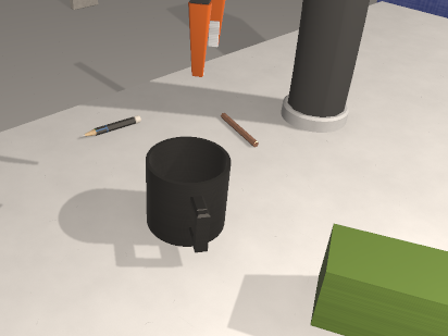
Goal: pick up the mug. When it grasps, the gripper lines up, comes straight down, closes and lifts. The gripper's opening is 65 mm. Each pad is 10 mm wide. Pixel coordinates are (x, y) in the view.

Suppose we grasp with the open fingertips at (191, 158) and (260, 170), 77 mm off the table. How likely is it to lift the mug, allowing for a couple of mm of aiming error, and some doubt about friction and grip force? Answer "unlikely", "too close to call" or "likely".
too close to call
